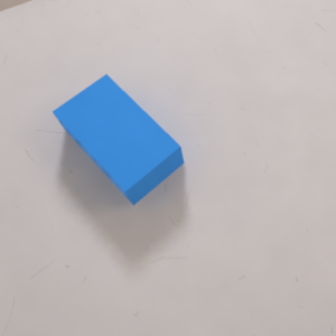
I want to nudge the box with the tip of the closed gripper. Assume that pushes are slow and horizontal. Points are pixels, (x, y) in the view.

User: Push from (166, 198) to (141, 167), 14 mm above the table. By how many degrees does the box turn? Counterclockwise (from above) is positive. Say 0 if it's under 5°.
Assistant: 0
